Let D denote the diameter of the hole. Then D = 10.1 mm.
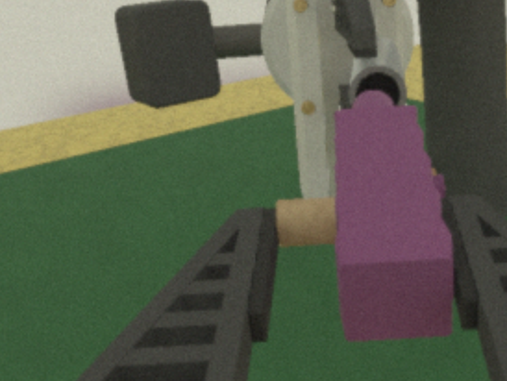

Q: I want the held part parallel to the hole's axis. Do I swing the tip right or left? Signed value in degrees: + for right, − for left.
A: 3
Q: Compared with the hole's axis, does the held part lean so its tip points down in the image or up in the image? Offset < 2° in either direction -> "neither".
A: Up
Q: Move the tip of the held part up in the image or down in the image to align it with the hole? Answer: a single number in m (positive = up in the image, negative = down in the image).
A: 0.0014
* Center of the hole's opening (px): (378, 94)
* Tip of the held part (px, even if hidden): (372, 110)
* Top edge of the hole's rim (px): (378, 73)
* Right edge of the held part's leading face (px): (393, 109)
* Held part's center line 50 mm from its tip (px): (386, 216)
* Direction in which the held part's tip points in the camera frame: [-0.02, -0.48, 0.88]
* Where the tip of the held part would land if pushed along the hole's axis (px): (372, 100)
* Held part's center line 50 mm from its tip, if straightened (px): (372, 176)
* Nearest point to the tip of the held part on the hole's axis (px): (378, 104)
